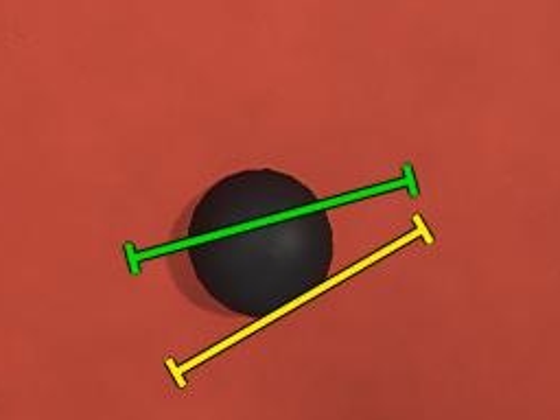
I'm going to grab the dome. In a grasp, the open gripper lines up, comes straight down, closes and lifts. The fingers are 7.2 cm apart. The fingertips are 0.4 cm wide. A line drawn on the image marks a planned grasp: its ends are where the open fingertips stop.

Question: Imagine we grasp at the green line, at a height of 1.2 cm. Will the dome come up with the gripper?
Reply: No.
